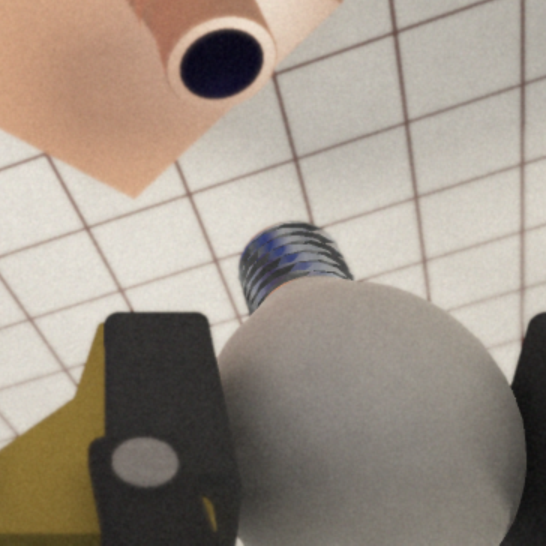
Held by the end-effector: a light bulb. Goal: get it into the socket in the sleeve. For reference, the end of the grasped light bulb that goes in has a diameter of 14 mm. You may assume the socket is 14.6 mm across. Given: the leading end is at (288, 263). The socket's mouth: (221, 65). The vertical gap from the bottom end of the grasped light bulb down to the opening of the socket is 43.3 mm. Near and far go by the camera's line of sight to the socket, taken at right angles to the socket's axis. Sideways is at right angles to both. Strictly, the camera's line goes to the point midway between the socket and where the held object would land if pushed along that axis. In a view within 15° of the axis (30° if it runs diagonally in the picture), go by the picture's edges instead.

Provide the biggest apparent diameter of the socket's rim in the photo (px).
87 px
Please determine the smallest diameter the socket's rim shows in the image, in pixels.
68 px
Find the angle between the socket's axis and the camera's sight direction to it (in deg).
37 deg
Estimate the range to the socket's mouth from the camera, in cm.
14.3 cm
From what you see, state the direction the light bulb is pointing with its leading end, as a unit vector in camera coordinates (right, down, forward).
[0.00, -0.45, 0.89]
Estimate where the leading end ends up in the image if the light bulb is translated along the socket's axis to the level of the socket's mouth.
(219, 74)
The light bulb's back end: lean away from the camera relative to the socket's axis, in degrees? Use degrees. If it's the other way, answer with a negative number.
-17
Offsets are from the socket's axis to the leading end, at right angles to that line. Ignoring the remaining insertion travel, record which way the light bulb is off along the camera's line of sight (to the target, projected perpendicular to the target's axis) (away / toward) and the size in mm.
Away, 1.8 mm
